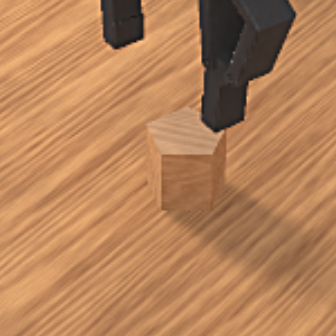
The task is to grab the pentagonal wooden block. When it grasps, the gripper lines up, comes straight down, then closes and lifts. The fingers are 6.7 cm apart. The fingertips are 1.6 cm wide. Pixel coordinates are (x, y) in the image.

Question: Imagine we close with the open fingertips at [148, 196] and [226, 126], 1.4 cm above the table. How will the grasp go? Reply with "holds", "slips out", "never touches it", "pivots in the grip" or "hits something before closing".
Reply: holds
